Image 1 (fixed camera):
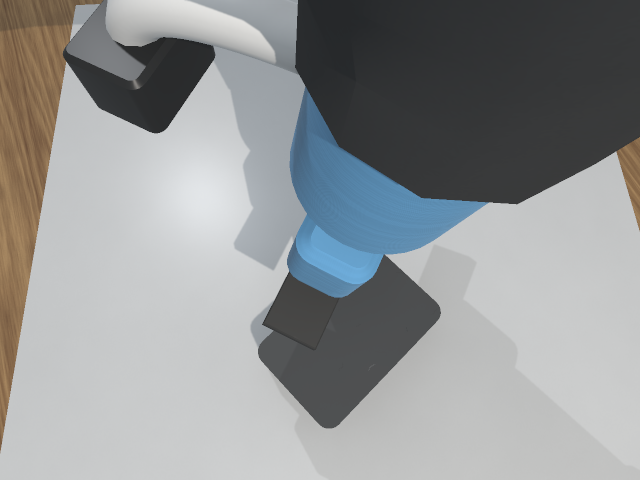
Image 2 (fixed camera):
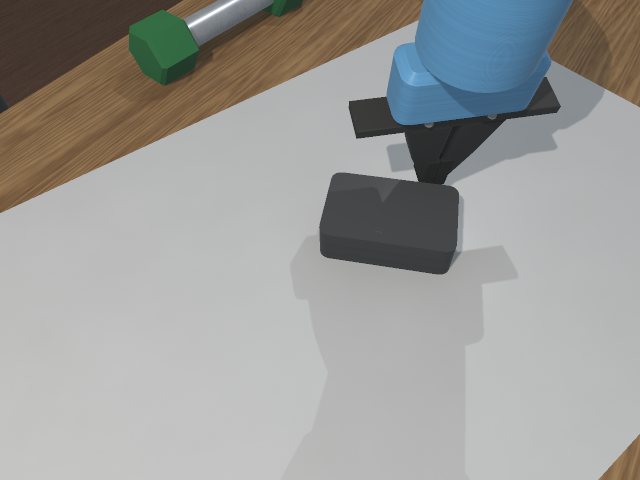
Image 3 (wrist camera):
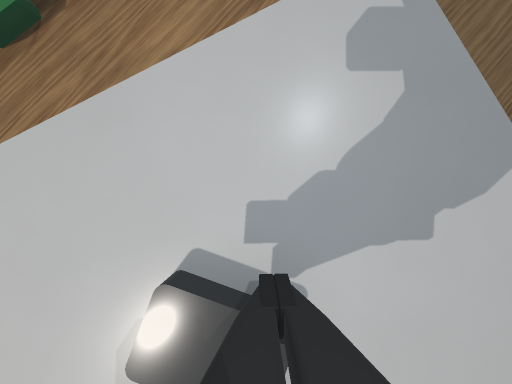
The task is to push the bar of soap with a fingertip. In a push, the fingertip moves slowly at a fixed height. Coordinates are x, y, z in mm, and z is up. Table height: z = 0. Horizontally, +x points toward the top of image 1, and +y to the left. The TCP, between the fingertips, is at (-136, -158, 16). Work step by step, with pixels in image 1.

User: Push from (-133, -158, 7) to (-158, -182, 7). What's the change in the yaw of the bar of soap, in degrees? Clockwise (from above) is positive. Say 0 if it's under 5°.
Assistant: Center of mass: (349, 335)
Path: (323, 250) to (370, 296)
Looking along the push, its line passes 23 mm left of the center of mass.
Pushing on the left turns it clockwise.
Answer: 32
